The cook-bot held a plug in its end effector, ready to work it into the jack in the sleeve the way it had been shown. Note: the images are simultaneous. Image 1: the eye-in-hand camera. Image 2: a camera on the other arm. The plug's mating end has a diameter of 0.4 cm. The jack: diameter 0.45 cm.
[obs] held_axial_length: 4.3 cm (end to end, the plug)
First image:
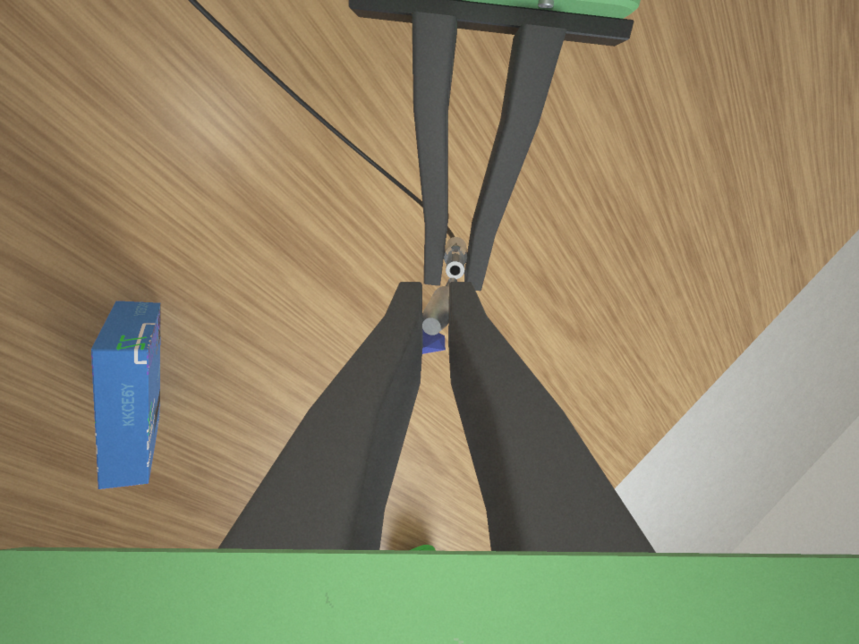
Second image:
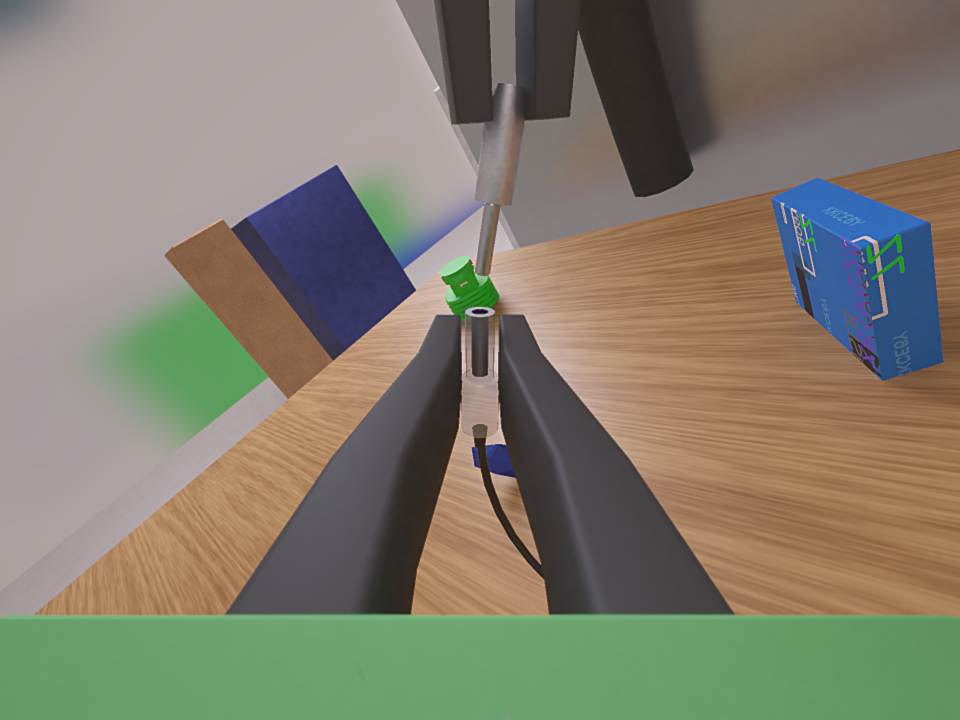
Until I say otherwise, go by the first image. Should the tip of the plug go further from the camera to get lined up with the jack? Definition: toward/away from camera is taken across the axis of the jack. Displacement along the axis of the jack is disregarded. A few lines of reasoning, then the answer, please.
The first image: tip at [452, 281], jack at [455, 270]
The second image: tip at [482, 274], jack at [480, 311]
Let g be the gap along the axis, d the offset away from the first image's camera, and s the offset to the right in the first image
s ≈ -0.7 mm
In the first image it looks 4.6 mm out along the axis: 0.31 g + 0.95 d + 0.01 s = 4.6
In the second image it looks 9.5 mm out along the axis: 0.94 g + 0.33 d - 0.03 s = 9.5
Solving: g = 9.5 mm, d = 1.8 mm
=> No
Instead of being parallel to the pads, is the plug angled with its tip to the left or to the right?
Right
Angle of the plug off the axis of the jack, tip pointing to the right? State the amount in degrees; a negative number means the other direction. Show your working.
Tip at [452, 281]
30 mm back along its center line: [439, 310]
If it were straight, that would be at [451, 311]
The difference has a component of 12.7 px to the left
At about 2.96 px/mm, that's 12.7 / 2.96 = 4.3 mm
Its back end leans asin(4.3 / 30) = 8° that way, so its tip points to the right
=> 8
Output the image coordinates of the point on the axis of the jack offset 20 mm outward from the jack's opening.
[454, 286]
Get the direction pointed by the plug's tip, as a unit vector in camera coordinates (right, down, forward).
[0.21, -0.41, 0.89]
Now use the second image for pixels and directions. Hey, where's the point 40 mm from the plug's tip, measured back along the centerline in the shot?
[508, 99]
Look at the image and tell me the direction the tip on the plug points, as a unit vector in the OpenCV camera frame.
[-0.14, 0.90, 0.41]
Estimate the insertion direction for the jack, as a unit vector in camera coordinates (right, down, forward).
[0.00, 0.90, 0.43]
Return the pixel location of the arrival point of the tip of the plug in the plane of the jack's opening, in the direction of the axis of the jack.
[482, 309]
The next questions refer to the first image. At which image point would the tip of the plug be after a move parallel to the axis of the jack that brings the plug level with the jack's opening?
[453, 274]
